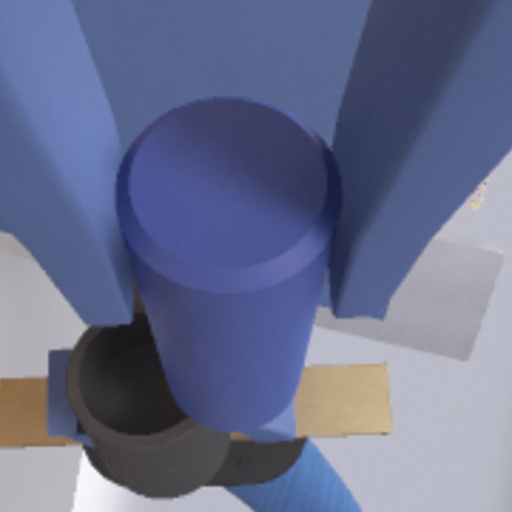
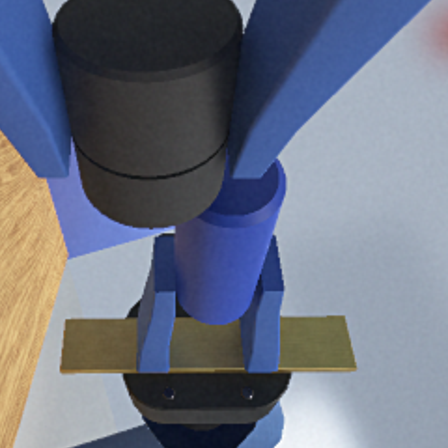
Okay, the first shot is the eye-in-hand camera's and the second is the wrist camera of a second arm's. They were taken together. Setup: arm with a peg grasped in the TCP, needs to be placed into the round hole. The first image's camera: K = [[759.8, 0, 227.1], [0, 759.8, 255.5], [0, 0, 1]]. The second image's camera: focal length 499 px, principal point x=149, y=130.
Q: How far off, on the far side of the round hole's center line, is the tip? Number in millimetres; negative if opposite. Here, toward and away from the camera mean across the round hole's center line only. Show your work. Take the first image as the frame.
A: The first image: tip at x=233, y=367, round hole at x=144, y=370
The second image: tip at x=230, y=173, round hole at x=151, y=169
Let g be the gap along the axis, d the offset away from the first image's camera, and s the offset to the right in the first image
s ≈ 17.8 mm
In the first image it looks -5.5 mm out along the axis: 0.41 g + 0.9 d - 0.12 s = -5.5
In the second image it looks 1.5 mm out along the axis: 0.64 g + 0.75 d + 0.18 s = 1.5
Solving: g = 3.7 mm, d = -5.4 mm
Final answer: -5.4
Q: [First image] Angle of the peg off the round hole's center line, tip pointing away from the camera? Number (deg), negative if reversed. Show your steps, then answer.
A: Tip at x=233, y=367
50 mm back along its center line: x=230, y=259
If it were straight, that would be at x=221, y=230
The difference has a component of 28.6 px toward the camera
At about 6.0 px/mm, that's 28.6 / 6.0 = 4.8 mm
Its rear end leans asin(4.8 / 50) = 6° that way, so its tip points away from the camera
Final answer: 6
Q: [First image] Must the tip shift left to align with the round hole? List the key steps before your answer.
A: Tip at x=233, y=367, round hole at x=144, y=370
Gap along the axis ≈ 3.7 mm
Pushed straight in, it lands at x=234, y=374
Its miss has a component of 87.2 px right
Scale that way ≈ 4.91 px/mm
Offset = 87.2 / 4.91 = 17.8 mm
Final answer: yes
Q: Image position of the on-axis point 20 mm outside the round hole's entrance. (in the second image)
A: x=153, y=218
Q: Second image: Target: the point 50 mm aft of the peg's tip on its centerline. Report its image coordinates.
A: x=217, y=261
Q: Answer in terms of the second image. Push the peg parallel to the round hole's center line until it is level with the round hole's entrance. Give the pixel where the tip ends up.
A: x=231, y=163
